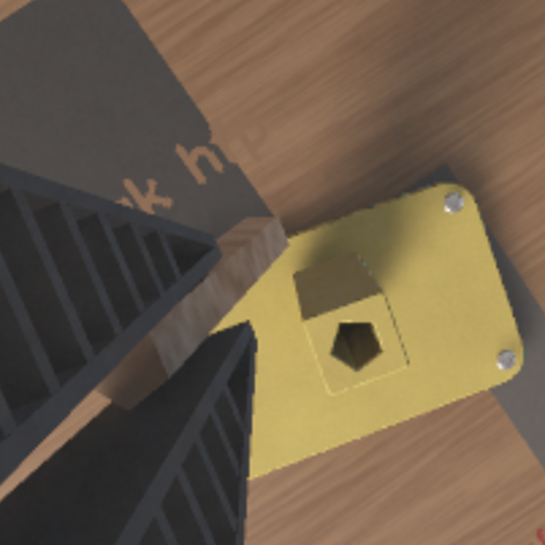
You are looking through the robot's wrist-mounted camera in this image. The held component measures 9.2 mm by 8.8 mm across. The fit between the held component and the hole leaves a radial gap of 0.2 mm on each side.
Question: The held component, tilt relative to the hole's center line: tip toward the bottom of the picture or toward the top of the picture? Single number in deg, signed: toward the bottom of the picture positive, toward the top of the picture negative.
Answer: -2
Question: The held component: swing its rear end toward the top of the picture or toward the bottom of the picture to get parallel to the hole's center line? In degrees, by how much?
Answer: 2° up
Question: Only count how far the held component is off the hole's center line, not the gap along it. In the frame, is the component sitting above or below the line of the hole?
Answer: Above
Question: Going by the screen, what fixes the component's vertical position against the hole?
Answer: Bring it lower
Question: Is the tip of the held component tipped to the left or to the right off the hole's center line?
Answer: right
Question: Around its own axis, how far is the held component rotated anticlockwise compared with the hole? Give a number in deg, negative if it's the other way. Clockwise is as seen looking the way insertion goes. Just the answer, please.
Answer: 2
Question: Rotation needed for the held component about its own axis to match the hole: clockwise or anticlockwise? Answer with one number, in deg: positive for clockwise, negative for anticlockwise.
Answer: 2
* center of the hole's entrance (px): [356, 343]
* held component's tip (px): [263, 238]
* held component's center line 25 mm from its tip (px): [236, 263]
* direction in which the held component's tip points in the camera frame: [0.00, -0.15, 0.99]
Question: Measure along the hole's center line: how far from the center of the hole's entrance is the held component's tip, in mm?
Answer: Hard to tell from nearly end-on: probably 0 to 7 mm. A look from the side would settle it.
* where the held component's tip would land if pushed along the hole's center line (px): [263, 236]
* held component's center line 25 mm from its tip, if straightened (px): [264, 256]
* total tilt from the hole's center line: 10°
